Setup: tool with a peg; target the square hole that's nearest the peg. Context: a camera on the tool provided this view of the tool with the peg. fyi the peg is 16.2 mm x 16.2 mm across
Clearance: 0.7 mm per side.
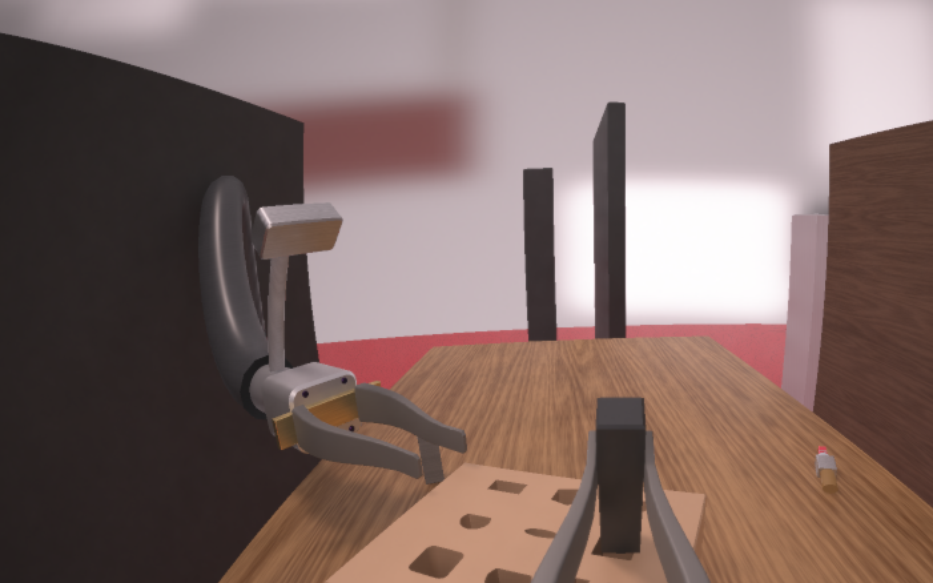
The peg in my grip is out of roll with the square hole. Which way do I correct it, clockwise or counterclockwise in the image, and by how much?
Clockwise, by 15°.
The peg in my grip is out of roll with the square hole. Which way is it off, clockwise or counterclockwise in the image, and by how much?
Counterclockwise, by 15°.
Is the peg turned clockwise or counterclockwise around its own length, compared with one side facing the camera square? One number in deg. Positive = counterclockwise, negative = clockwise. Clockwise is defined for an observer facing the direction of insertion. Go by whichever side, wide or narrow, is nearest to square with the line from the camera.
0
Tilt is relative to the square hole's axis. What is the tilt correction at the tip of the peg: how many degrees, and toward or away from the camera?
19° toward the camera
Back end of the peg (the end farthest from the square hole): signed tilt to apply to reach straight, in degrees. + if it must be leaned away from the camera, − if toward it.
19°
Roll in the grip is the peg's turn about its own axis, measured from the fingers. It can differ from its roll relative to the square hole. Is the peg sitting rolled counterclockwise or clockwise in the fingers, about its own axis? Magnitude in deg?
0°
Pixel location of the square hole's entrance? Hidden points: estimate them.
(616, 545)
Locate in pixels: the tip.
(620, 539)
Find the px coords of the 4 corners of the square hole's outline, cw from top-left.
(602, 531), (640, 537), (630, 560), (590, 554)
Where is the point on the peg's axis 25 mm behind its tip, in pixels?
(620, 502)
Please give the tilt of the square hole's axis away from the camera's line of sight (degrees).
54
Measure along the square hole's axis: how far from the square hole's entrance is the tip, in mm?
2 mm
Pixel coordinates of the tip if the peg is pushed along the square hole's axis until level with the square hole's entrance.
(620, 543)
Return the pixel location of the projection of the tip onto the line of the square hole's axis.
(616, 541)
